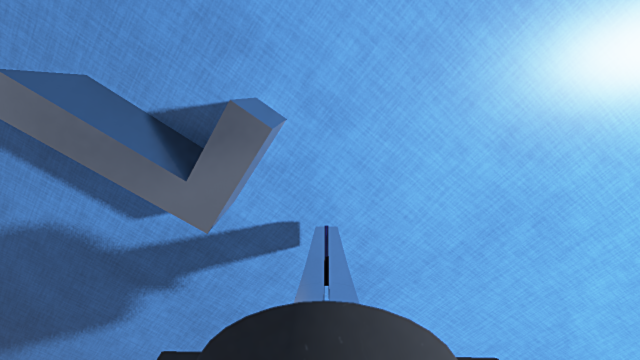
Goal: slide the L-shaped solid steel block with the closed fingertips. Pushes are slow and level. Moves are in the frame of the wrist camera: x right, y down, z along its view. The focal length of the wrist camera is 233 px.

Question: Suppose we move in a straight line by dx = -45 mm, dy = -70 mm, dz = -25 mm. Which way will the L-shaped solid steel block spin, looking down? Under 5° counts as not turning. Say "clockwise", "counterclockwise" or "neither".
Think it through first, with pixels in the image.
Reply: The push goes from [326, 238] to [230, 100].
In the image, it goes mostly up.
The center of mass is at [173, 149]. Projected to the push's height, it's at [178, 147].
The push's line passes right of the center of mass.
Pushing up, right of the center of mass, turns it counterclockwise.
Answer: counterclockwise
